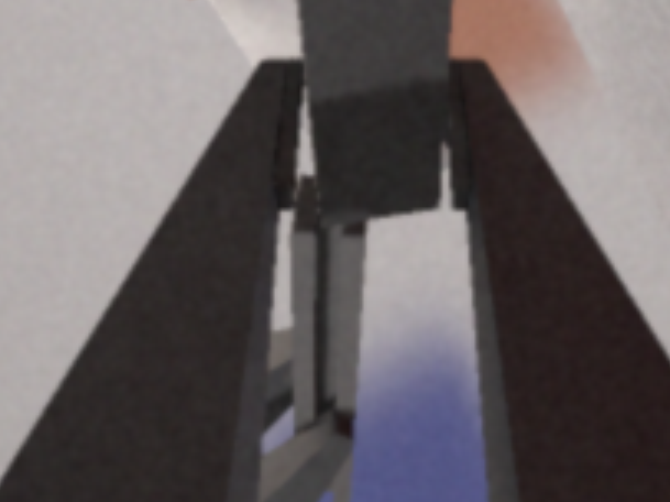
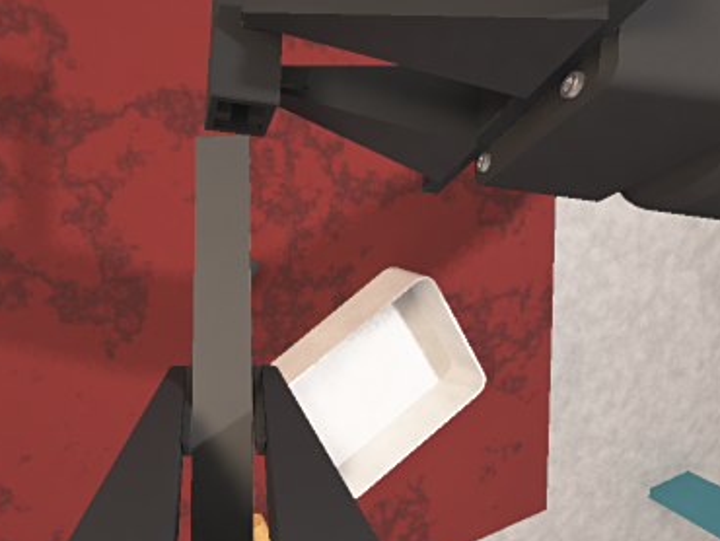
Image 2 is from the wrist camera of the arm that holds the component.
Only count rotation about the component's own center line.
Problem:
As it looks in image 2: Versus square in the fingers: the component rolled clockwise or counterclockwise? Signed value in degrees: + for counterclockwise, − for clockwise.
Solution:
4.2

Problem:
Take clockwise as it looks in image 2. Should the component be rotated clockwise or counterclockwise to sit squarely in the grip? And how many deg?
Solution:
Clockwise, 4.2°

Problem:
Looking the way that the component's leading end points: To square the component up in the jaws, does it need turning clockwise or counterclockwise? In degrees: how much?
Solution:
Clockwise, 4.2°
